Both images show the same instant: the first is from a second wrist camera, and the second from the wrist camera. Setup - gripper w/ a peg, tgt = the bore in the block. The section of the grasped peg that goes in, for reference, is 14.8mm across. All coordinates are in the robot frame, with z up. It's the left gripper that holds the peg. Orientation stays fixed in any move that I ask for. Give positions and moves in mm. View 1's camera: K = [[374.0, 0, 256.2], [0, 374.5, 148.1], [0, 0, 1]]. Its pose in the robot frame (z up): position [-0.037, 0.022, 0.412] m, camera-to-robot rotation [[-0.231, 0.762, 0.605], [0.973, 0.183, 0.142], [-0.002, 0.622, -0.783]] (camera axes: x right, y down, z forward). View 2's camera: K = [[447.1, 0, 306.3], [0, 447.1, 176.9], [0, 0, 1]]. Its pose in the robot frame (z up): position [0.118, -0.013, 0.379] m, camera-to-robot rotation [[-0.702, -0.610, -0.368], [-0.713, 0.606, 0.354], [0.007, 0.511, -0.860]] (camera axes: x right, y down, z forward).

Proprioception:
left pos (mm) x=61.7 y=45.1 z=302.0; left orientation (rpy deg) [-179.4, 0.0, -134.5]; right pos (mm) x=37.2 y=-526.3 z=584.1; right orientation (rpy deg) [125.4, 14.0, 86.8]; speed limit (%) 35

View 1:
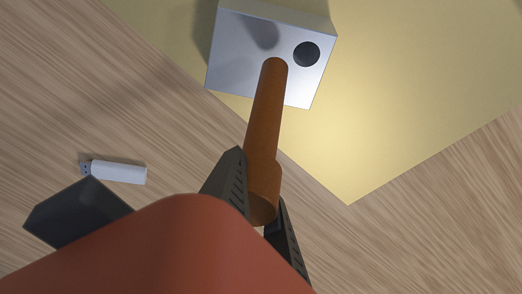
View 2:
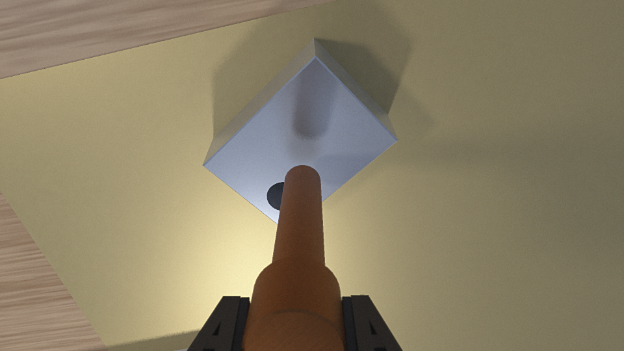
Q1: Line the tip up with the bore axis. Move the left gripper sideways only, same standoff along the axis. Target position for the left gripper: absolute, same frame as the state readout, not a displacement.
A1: x=55.8 y=62.8 z=302.0
